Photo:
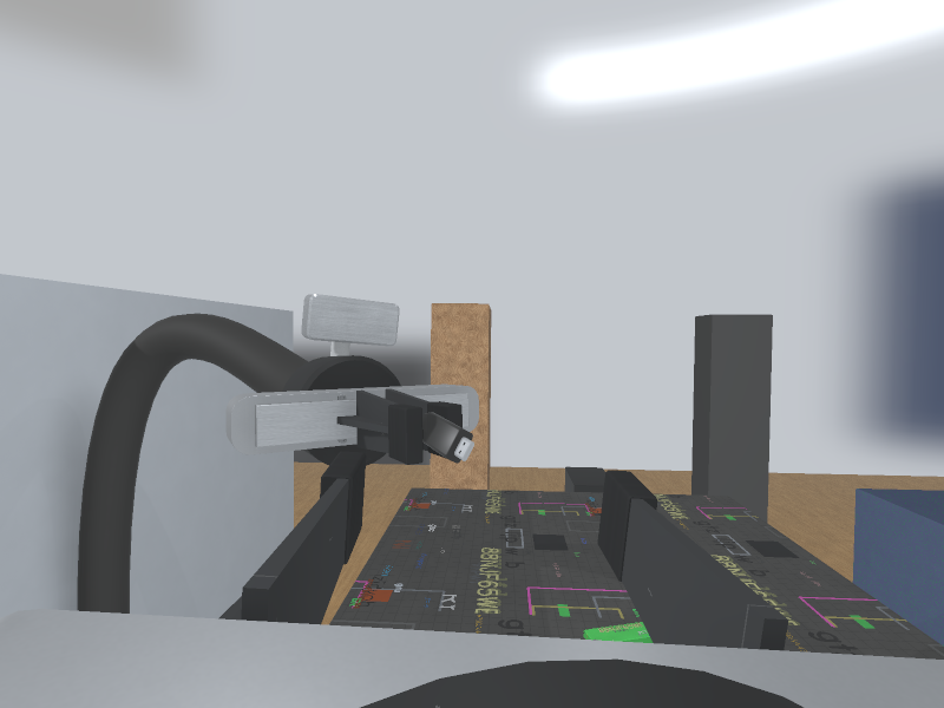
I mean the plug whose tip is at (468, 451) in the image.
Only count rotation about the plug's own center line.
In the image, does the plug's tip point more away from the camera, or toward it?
toward
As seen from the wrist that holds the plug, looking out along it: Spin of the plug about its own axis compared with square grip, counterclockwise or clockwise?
counterclockwise
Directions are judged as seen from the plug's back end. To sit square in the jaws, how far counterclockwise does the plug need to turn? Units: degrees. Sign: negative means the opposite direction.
-29
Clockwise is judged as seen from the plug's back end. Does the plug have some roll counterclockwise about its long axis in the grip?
yes
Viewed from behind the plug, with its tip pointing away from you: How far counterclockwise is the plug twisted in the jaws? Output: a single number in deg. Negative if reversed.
+29
